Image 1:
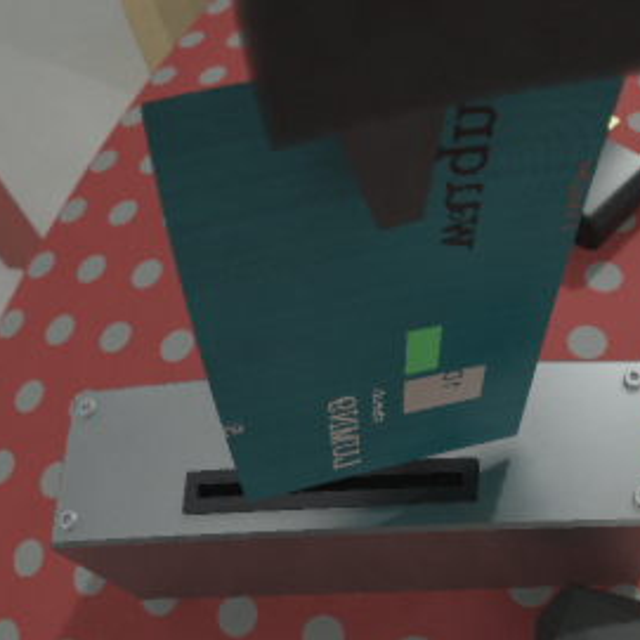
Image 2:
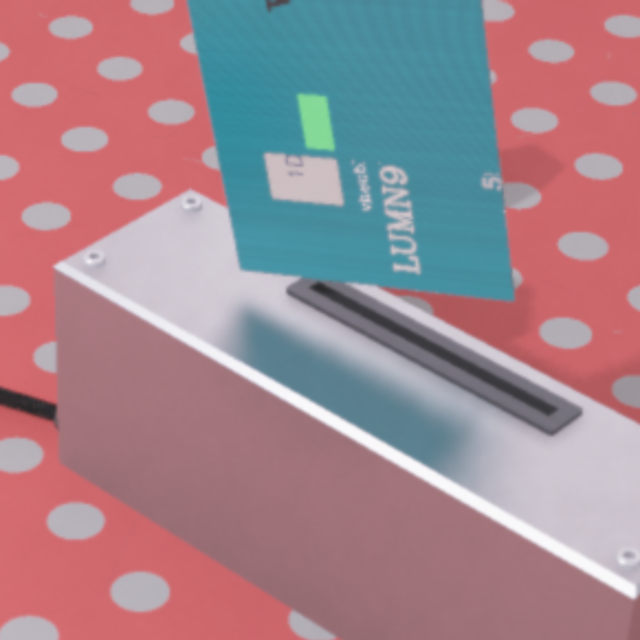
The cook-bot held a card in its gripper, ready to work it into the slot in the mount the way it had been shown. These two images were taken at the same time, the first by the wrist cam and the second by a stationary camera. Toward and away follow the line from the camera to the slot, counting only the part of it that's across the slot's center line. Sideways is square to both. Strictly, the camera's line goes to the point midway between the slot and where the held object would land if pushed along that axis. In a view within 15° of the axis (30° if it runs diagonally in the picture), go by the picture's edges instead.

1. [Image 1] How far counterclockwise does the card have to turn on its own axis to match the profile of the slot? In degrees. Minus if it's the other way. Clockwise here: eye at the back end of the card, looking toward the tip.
-18
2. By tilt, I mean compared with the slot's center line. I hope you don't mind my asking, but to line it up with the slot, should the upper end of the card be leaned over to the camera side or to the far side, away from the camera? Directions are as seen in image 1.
Camera side
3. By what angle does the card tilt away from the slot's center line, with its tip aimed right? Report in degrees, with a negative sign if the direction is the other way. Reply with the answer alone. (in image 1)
-11
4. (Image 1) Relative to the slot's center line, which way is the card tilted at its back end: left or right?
right
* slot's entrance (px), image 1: (324, 484)
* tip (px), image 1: (384, 465)
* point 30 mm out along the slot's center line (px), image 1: (283, 418)
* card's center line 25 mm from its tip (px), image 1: (384, 389)
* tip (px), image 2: (374, 285)
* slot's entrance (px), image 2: (429, 346)
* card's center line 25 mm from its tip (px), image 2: (355, 167)
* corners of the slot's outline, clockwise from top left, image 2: (307, 287), (318, 281), (559, 408), (548, 416)
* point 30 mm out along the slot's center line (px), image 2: (444, 205)
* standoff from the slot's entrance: 7 mm
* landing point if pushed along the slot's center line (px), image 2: (371, 317)
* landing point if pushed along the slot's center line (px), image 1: (390, 479)
